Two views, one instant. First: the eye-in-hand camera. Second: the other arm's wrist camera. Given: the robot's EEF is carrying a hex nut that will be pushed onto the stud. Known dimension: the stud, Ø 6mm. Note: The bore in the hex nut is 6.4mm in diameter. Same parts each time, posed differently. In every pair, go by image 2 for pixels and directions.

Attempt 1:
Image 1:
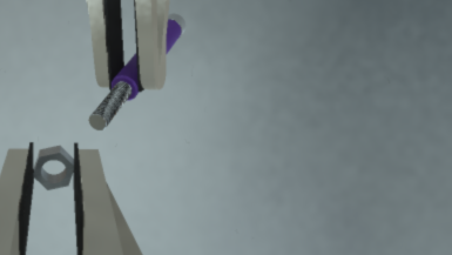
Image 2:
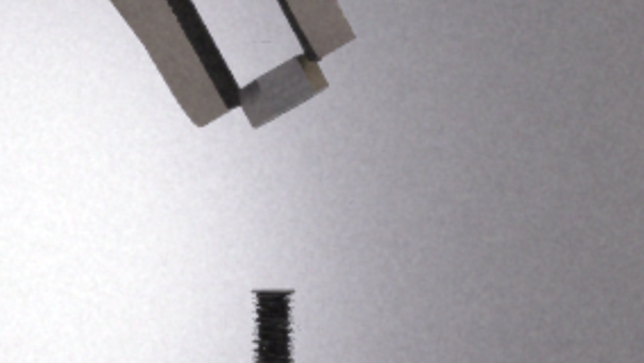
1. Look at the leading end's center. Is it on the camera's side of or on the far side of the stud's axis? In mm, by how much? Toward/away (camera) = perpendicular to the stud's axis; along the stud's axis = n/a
camera's side, 1 mm
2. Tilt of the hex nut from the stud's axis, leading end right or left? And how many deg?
right, 29 degrees
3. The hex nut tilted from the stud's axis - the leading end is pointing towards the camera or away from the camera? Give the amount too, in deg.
away, 10 degrees
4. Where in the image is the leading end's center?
(292, 108)

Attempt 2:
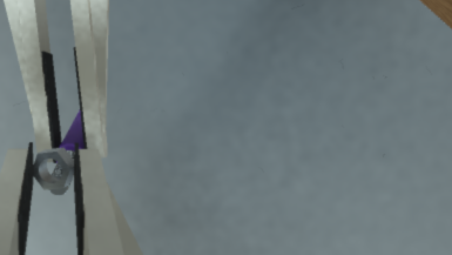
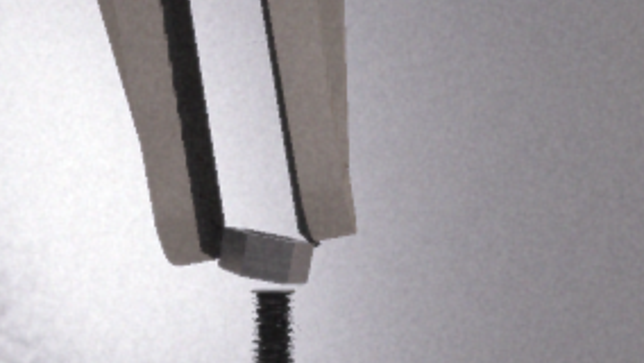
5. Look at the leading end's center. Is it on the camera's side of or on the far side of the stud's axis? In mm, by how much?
camera's side, 6 mm
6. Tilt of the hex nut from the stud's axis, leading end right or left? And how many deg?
left, 11 degrees
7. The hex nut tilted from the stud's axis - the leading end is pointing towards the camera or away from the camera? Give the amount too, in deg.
away, 8 degrees
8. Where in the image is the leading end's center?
(262, 276)

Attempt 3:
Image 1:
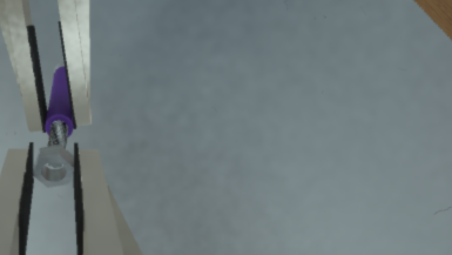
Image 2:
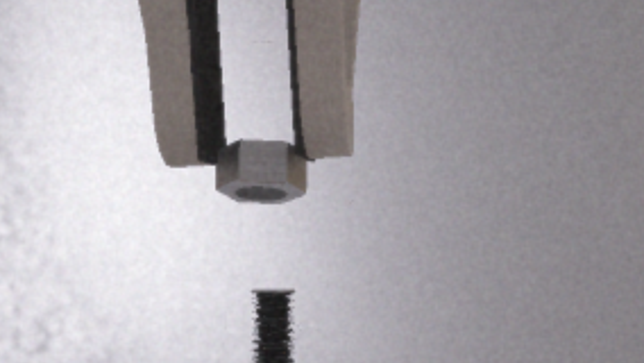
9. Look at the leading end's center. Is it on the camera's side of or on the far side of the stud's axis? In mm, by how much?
camera's side, 6 mm
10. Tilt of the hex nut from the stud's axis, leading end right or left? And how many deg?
left, 2 degrees
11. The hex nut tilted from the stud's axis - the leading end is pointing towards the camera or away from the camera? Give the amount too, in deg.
towards, 9 degrees
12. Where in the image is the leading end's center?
(260, 193)

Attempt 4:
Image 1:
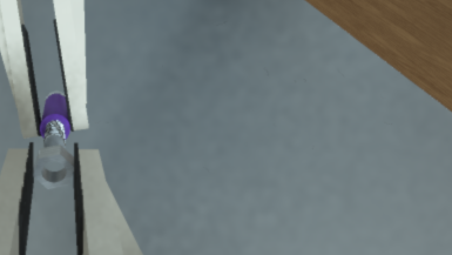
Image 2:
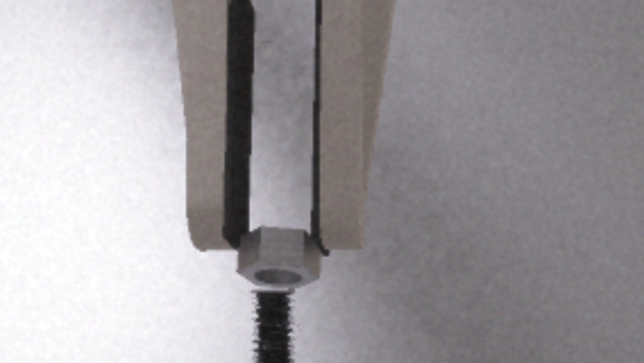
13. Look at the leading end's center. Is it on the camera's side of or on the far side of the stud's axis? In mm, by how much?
far side, 4 mm
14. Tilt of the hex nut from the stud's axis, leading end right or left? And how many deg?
left, 4 degrees
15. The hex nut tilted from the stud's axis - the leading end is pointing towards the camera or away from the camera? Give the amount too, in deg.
towards, 17 degrees
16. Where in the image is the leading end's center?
(278, 277)

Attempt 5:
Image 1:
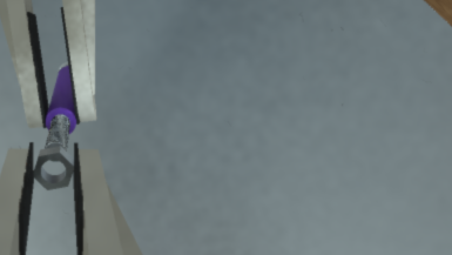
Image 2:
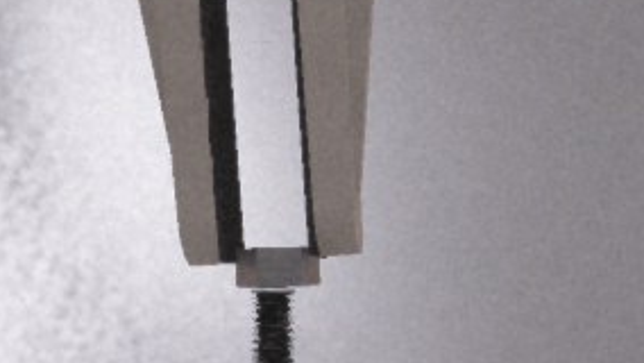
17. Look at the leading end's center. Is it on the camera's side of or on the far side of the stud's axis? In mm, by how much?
far side, 3 mm
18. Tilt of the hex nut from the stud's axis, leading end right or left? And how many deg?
right, 1 degree
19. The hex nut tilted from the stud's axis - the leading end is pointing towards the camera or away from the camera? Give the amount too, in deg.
away, 3 degrees
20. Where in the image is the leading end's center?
(278, 286)

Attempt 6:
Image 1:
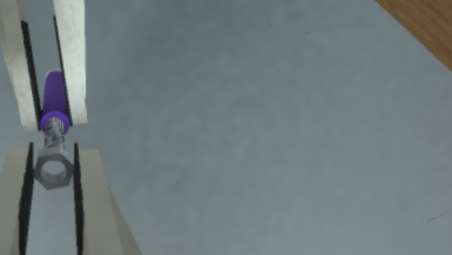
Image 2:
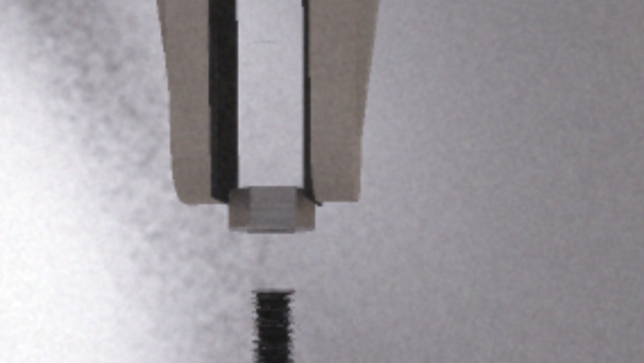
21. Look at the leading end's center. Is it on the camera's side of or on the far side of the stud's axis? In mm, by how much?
0 mm
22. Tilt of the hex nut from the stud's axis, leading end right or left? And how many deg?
0 degrees
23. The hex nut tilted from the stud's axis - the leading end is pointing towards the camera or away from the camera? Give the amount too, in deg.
0 degrees
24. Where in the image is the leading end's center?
(271, 231)
